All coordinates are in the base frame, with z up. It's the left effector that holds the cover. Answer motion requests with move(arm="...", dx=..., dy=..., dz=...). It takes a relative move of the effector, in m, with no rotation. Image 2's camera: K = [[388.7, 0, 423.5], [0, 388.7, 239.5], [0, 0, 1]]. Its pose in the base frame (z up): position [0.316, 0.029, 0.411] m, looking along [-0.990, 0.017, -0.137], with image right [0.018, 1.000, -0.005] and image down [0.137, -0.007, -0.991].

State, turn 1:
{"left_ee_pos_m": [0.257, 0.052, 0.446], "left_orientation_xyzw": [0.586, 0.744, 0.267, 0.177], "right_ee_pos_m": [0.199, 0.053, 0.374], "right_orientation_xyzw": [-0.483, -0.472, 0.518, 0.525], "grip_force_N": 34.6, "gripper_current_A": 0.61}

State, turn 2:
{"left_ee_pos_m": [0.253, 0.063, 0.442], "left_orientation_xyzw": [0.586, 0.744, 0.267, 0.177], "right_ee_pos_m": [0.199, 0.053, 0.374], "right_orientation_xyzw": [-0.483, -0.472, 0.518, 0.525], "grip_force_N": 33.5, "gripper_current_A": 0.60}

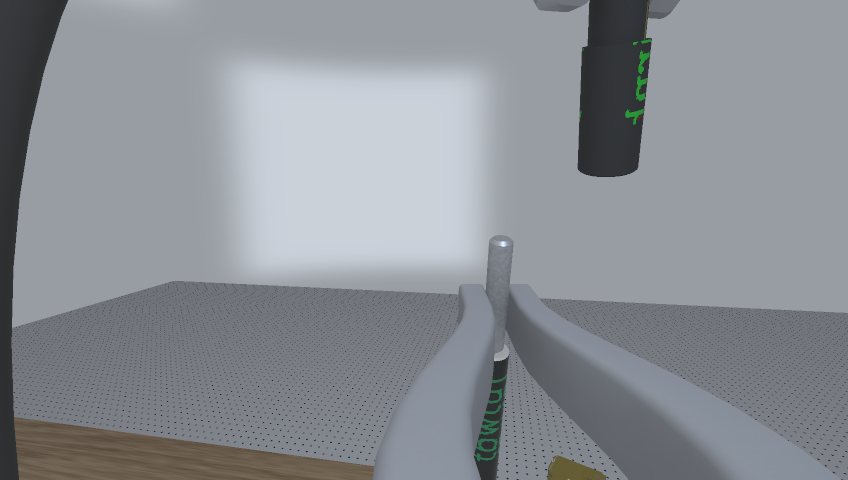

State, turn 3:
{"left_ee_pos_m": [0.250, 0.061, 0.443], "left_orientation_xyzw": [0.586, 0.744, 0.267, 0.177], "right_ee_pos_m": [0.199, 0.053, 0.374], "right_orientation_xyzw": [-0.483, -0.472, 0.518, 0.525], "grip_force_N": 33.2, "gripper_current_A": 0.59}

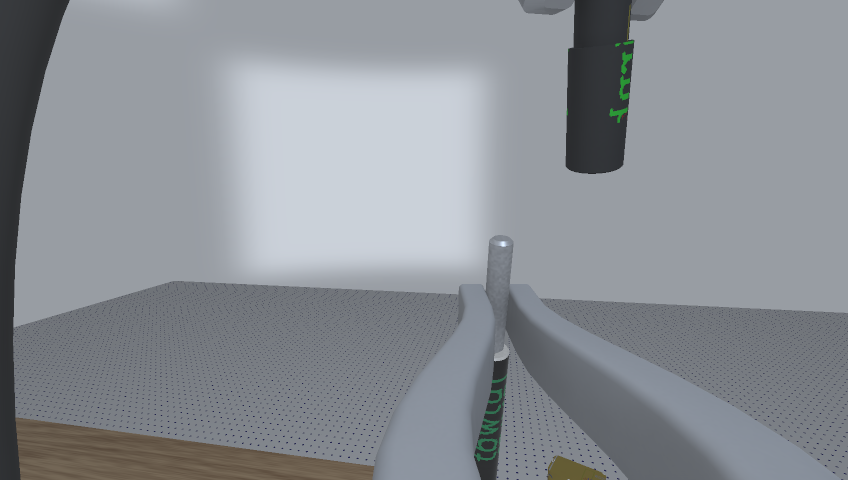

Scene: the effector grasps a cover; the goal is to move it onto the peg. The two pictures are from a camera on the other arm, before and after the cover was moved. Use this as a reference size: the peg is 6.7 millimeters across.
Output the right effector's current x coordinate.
0.199
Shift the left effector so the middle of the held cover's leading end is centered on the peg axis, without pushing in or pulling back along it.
move(arm="left", dx=-0.019, dy=-0.013, dz=0.005)
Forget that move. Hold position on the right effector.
move(arm="right", dx=0.000, dy=0.000, dz=0.000)
